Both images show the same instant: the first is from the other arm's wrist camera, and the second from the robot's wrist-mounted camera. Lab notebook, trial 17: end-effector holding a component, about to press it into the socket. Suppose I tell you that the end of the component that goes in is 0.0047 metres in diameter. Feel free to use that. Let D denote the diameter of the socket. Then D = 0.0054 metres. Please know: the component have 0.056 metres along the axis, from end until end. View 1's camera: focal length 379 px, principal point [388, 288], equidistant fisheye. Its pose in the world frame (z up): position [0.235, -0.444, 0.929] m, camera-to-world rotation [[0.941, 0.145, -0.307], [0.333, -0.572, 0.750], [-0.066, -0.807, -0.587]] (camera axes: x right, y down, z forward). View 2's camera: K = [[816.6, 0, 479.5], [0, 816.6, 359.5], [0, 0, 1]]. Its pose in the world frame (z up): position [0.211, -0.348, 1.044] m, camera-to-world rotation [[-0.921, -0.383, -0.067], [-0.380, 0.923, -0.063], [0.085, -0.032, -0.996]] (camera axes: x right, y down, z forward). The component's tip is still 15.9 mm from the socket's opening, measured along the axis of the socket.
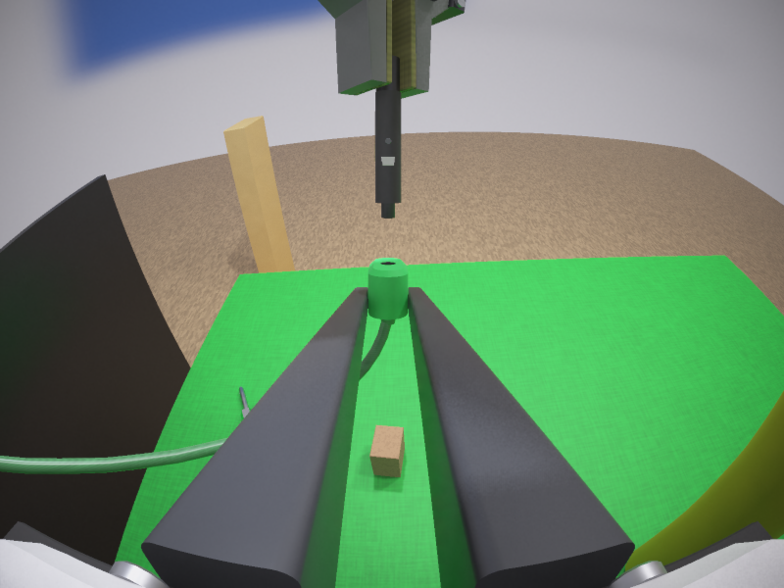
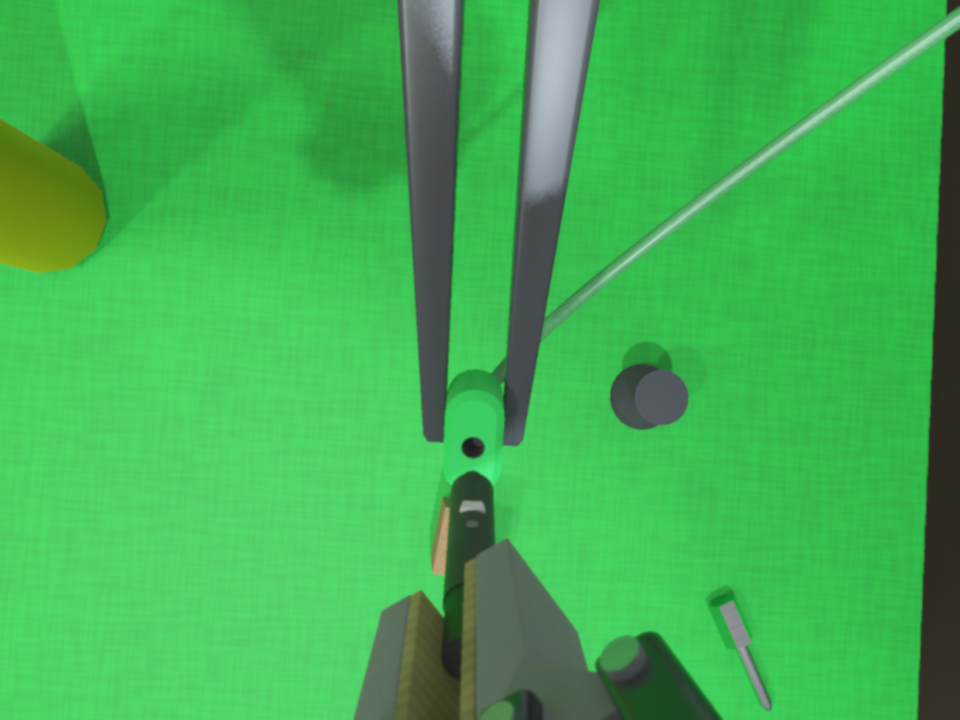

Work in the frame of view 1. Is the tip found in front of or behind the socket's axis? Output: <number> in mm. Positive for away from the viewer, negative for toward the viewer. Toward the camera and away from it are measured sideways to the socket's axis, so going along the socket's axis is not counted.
0.0
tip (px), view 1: [388, 217]
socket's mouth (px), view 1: [388, 263]
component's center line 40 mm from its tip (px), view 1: [388, 102]
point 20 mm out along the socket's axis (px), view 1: [388, 205]
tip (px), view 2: [472, 479]
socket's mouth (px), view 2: [473, 447]
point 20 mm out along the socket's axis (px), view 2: [472, 489]
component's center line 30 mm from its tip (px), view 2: [470, 559]
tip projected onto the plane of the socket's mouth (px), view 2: [473, 447]
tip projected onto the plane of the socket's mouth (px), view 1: [388, 263]

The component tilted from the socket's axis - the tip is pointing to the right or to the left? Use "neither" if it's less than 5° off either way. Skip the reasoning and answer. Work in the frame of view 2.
neither
